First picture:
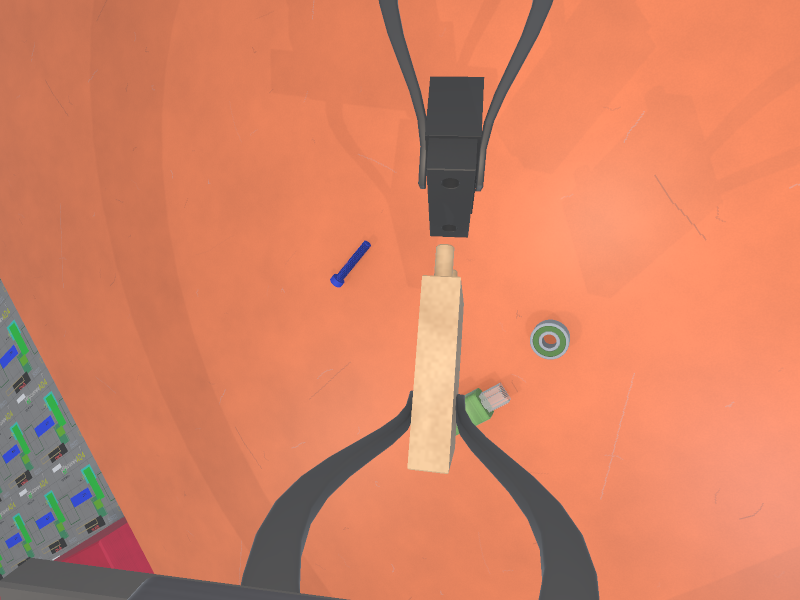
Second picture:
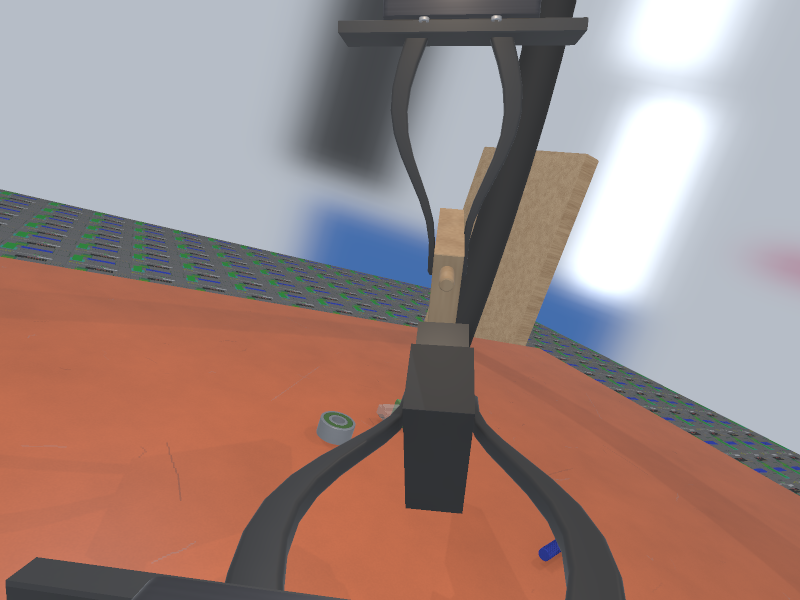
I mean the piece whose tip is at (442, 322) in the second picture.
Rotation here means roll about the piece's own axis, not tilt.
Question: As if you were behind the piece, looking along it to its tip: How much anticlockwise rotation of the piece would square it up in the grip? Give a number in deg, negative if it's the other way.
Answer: -3.2
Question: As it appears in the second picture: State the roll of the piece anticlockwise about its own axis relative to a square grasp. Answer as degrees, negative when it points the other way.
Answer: -3.2
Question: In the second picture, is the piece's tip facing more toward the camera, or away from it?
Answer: toward
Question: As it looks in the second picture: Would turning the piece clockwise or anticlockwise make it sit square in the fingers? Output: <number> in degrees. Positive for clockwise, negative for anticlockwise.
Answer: -3.2
